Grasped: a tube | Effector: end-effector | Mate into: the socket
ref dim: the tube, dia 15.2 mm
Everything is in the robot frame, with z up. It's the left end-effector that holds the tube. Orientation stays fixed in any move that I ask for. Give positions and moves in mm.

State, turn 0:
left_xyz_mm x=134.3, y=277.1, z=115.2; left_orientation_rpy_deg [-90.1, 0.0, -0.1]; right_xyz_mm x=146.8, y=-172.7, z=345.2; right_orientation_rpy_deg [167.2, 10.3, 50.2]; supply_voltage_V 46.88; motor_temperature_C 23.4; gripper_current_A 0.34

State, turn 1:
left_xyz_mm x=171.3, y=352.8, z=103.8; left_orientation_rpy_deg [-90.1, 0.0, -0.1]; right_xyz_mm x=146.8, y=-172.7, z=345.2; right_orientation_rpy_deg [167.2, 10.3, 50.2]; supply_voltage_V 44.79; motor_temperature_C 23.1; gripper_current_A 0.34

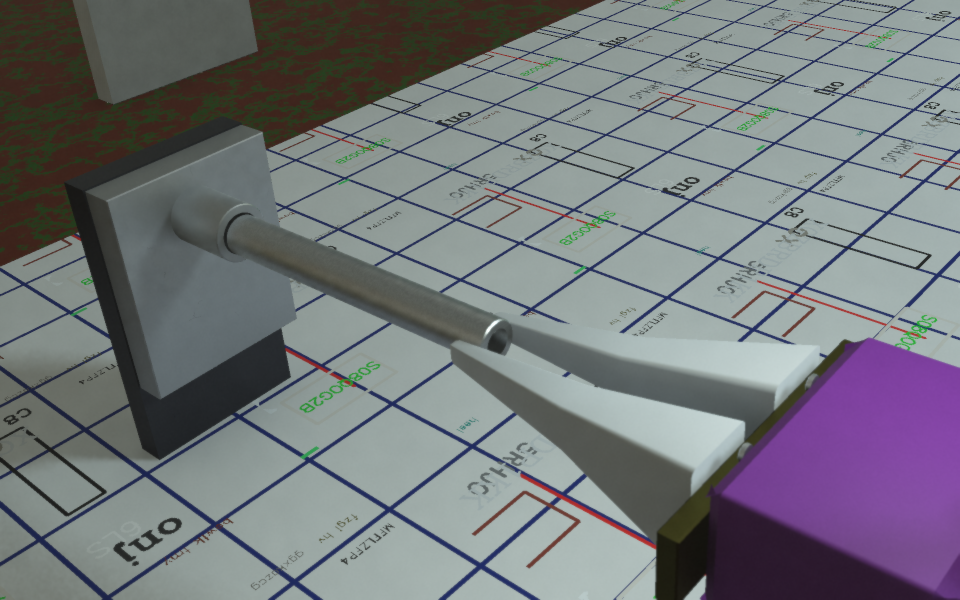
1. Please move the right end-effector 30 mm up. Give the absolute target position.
x=146.8, y=-172.7, z=375.2
